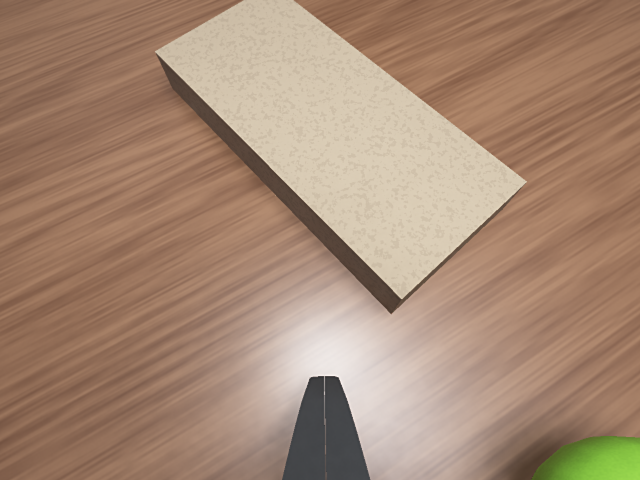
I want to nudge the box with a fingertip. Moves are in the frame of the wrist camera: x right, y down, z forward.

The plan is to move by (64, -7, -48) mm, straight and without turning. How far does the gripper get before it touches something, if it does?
All the way

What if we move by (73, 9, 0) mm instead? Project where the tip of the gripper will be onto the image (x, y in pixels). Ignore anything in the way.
(526, 405)

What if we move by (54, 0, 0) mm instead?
(473, 379)
